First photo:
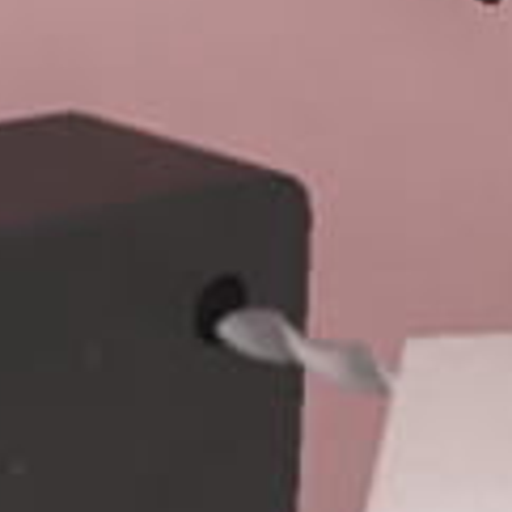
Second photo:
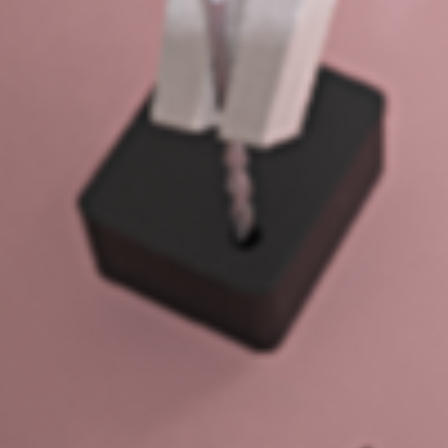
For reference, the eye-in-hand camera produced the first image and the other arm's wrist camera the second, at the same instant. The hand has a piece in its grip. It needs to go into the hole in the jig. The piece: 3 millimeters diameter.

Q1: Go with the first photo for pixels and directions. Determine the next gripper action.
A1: It's lined up and straight, so push it straight in.
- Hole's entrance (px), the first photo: (223, 310)
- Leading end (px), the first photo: (235, 322)
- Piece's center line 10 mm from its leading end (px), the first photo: (354, 366)
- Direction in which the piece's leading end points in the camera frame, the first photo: [-0.78, -0.21, 0.58]
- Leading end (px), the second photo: (242, 230)
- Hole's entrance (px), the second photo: (246, 235)
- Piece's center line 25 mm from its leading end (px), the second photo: (231, 136)
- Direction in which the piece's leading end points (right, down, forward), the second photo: [0.02, 0.52, 0.85]
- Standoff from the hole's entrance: 1.1 mm
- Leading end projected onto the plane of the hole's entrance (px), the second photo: (243, 234)
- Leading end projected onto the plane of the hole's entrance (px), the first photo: (223, 318)
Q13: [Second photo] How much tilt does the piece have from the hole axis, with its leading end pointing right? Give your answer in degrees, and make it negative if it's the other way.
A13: 0.1
